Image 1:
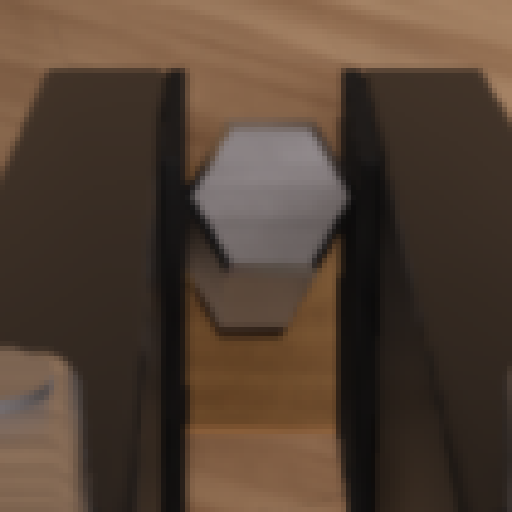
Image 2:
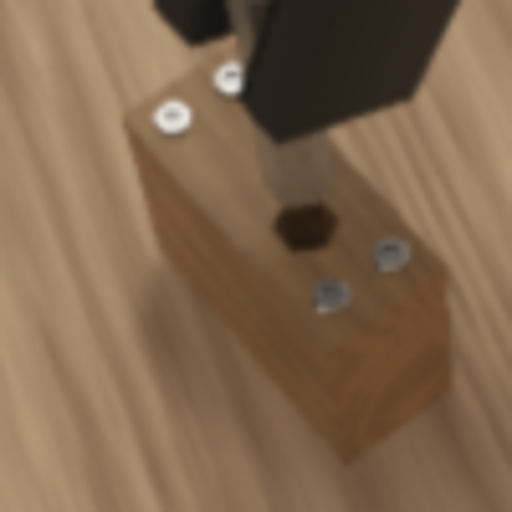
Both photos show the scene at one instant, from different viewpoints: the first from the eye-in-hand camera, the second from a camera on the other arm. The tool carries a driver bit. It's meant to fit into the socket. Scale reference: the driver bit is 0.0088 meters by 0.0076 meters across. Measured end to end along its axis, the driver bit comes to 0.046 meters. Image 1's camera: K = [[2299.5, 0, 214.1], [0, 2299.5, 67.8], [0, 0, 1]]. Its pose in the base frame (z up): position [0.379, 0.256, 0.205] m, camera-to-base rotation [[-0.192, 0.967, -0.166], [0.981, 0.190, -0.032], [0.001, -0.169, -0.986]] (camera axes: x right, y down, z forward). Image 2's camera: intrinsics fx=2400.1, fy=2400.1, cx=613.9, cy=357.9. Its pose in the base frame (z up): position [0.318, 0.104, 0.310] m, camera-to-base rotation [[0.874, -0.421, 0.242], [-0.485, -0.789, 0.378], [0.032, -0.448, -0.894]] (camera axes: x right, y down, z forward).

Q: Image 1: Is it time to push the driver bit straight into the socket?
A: Yes. It's lined up and straight, so push it straight in.
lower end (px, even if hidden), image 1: [253, 272]
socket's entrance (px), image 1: [249, 284]
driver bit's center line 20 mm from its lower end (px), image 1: [259, 245]
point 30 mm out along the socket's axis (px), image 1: [257, 246]
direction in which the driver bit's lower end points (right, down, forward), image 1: [0.00, 0.17, 0.99]
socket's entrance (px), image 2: [305, 224]
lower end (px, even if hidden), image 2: [298, 182]
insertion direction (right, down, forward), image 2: [-0.03, 0.45, 0.89]
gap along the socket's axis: 10.6 mm
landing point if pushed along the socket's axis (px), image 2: [305, 224]
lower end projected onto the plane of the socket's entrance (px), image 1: [250, 284]
